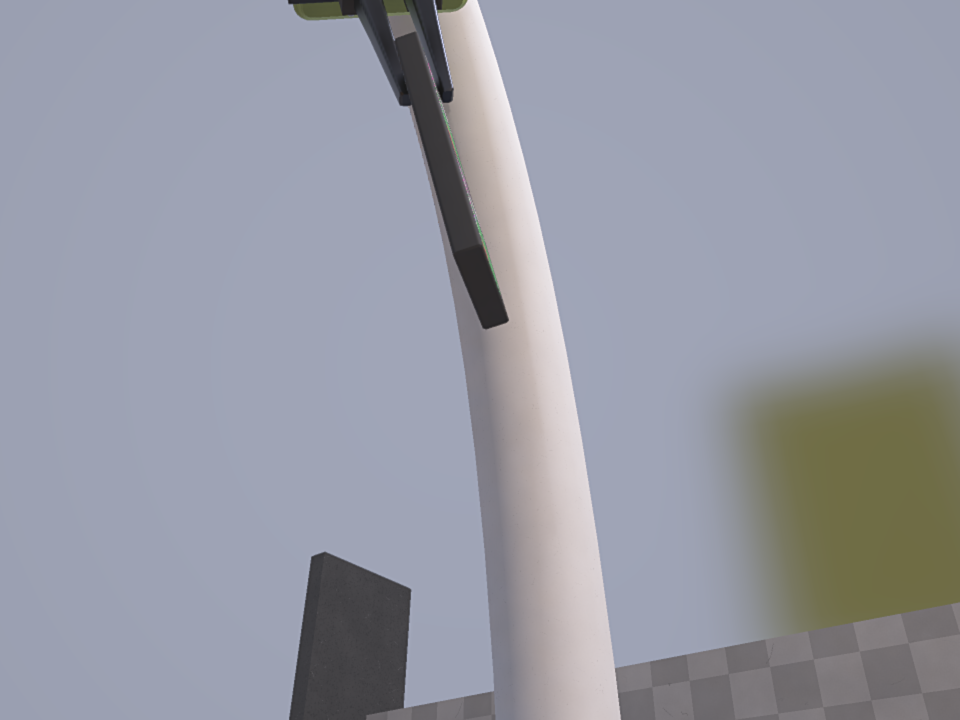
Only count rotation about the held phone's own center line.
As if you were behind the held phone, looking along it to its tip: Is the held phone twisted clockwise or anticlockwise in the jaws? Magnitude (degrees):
18.7° clockwise
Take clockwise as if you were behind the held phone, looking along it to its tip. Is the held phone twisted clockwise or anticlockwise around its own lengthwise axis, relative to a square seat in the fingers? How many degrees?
18.7° clockwise
